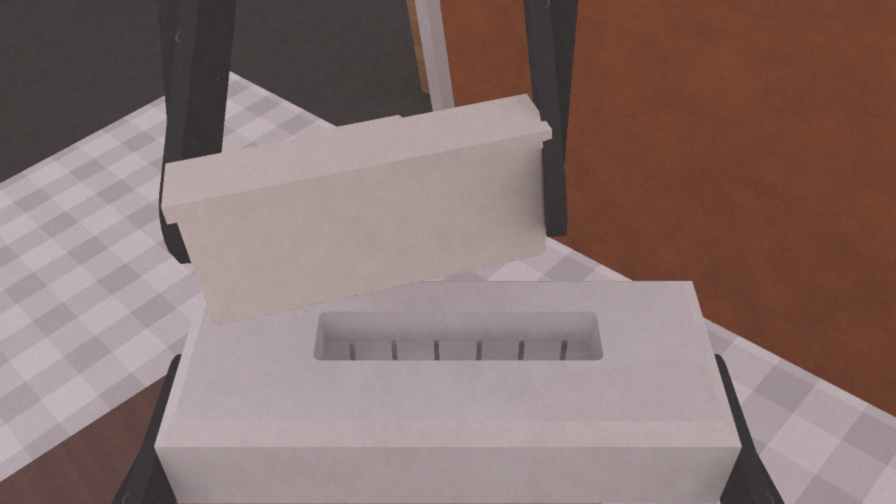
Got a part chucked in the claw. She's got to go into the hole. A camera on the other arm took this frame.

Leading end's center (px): (379, 269)
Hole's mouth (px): (458, 335)
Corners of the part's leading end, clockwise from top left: (213, 282), (526, 216), (548, 255), (213, 328)
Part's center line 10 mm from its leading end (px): (365, 198)
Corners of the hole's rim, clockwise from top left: (319, 311), (595, 311), (604, 360), (312, 360)
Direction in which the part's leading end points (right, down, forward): [0.10, 0.80, 0.60]
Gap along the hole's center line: 18.9 mm
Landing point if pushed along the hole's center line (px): (387, 370)
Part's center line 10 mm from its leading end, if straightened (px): (373, 204)

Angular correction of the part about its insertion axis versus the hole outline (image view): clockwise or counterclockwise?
clockwise

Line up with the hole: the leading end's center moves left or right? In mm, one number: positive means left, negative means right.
-9.8

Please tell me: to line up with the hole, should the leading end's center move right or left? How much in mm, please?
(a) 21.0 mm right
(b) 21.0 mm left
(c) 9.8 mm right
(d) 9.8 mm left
c

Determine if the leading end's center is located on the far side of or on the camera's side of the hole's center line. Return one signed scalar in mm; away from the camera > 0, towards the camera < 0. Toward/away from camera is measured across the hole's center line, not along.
-5.7

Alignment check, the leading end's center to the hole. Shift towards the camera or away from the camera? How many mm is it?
5.7 mm away

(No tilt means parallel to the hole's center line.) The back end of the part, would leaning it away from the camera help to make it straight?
No

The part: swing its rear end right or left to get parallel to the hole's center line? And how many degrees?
5° right

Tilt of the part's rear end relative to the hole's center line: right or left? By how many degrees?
5° left

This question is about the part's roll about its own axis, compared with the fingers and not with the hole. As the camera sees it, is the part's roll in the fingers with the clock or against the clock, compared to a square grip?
against the clock

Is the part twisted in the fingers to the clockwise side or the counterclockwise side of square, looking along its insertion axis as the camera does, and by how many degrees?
the counterclockwise side, 14 degrees
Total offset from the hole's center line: 11.4 mm
